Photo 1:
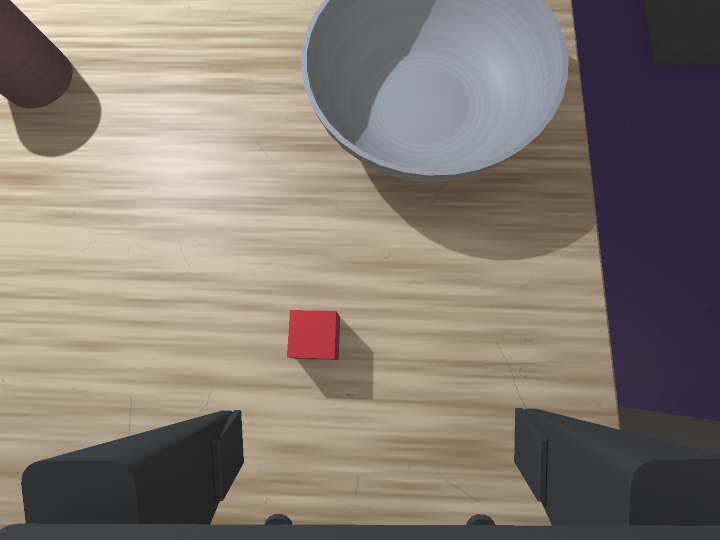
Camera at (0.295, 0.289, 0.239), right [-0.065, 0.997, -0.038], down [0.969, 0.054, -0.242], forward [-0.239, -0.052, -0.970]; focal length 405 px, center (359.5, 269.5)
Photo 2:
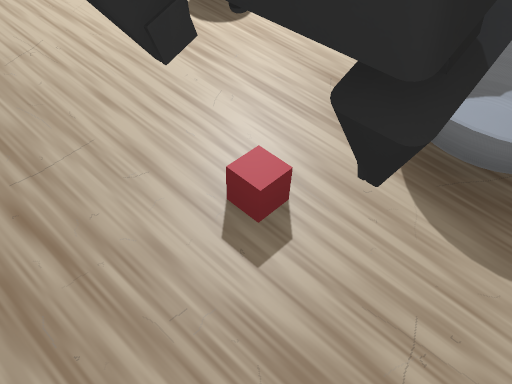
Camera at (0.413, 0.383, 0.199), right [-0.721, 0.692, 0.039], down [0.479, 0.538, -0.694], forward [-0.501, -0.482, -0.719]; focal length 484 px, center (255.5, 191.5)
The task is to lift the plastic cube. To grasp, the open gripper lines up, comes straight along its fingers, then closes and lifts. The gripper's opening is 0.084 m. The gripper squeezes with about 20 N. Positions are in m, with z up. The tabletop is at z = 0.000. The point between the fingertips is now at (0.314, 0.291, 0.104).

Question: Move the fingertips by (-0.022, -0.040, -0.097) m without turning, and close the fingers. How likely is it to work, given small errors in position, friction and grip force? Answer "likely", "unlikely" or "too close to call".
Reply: likely
